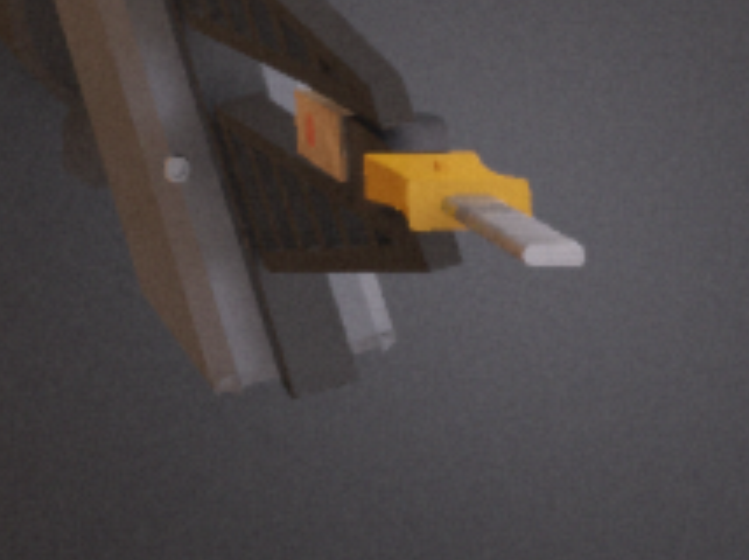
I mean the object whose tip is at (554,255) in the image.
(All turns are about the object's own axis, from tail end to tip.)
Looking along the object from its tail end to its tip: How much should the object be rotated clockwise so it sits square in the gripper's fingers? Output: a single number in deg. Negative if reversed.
15
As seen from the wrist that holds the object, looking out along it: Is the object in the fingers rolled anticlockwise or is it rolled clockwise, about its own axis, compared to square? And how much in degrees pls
15° anticlockwise
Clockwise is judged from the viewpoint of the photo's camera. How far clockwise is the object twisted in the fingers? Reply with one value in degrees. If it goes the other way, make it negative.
15
